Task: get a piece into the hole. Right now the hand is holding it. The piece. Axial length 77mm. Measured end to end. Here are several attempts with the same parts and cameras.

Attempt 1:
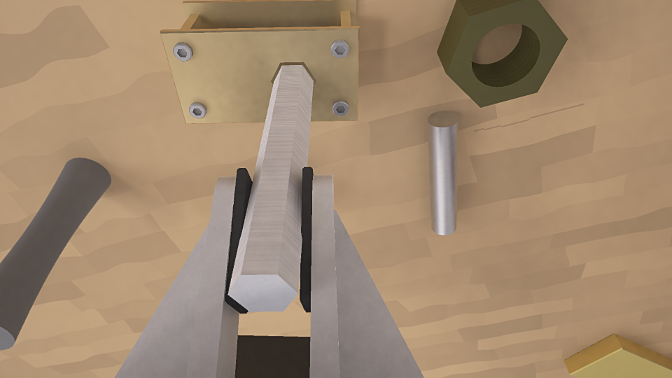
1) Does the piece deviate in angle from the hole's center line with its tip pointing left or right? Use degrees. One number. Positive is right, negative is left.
0
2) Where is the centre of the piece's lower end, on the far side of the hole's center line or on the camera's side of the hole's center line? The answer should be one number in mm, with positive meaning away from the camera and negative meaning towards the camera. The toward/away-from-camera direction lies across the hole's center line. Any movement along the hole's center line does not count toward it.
0
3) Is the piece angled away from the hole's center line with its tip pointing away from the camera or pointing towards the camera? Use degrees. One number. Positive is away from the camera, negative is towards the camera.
0
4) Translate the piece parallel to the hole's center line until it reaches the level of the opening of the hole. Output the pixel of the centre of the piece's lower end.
[293, 81]
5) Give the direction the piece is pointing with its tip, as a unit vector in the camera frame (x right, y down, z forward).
[-0.01, -0.65, 0.76]

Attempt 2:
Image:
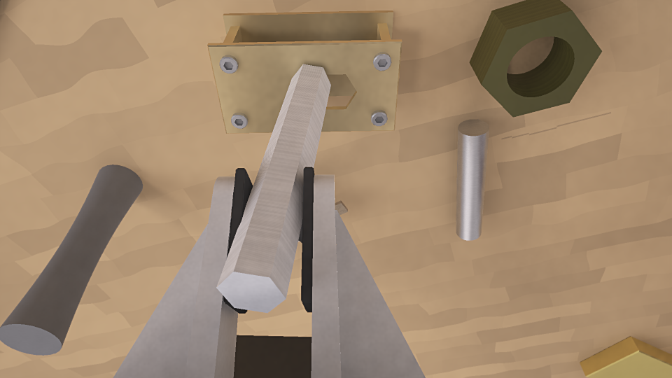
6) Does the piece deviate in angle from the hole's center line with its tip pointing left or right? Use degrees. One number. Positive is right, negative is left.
+6
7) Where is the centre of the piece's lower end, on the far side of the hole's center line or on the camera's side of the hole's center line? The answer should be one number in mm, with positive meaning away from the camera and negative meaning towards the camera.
-4
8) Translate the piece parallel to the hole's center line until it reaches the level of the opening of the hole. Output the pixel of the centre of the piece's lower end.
[311, 80]
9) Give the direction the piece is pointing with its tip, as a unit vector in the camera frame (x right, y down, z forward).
[0.09, -0.65, 0.75]

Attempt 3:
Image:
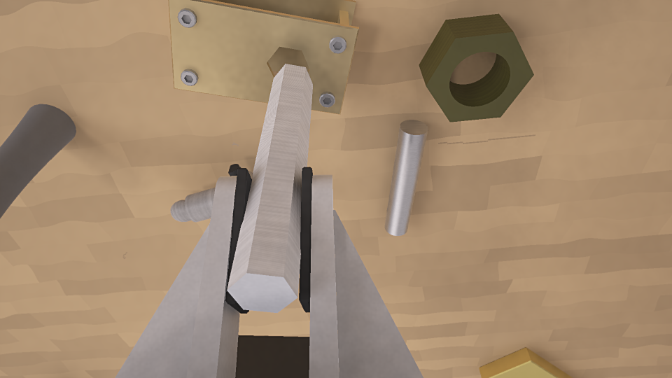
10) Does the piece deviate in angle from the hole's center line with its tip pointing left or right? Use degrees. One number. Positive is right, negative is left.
0
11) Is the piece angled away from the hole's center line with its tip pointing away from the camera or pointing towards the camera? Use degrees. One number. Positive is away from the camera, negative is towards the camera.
0
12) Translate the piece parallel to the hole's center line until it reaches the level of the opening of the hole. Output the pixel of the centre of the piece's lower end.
[295, 67]
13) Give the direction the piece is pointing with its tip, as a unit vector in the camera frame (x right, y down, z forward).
[-0.01, -0.65, 0.76]

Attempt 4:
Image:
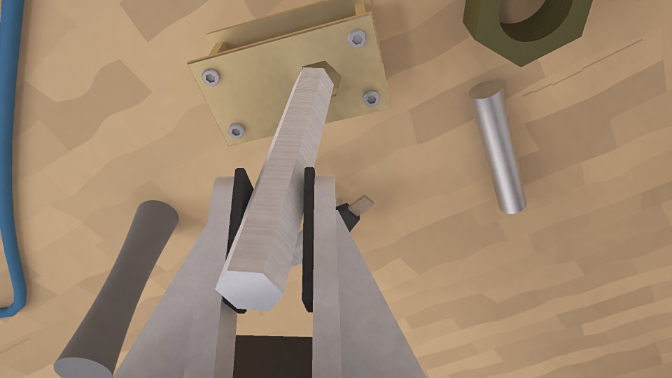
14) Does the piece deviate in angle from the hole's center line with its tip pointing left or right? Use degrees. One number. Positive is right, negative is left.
+6
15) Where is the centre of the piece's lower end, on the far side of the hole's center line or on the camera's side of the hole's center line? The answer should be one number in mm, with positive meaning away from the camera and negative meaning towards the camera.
+1
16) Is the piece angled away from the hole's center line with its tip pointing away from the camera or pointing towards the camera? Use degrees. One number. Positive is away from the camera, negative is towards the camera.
-2
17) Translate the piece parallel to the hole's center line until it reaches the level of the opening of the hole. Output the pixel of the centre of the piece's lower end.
[314, 82]
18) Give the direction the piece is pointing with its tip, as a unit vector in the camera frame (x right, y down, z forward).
[0.11, -0.64, 0.76]

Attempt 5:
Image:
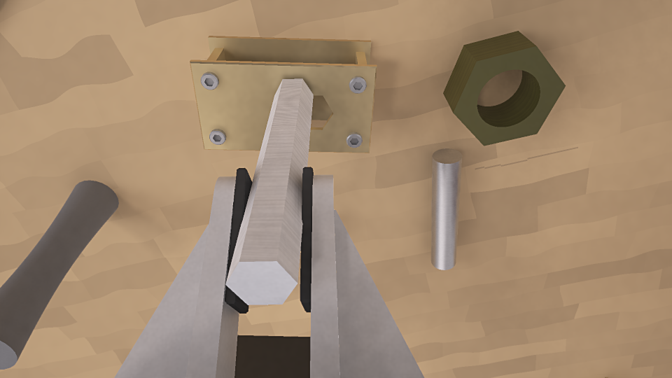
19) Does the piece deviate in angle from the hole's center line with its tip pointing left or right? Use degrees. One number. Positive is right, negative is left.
0
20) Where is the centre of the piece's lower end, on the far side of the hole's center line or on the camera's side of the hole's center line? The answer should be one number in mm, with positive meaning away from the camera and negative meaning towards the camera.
-6
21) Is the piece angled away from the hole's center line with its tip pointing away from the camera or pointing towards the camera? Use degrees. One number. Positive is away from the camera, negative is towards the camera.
0
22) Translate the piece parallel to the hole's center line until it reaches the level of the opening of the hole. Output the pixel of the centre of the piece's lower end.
[294, 93]
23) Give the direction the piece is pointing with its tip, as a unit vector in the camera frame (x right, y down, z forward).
[-0.01, -0.58, 0.81]
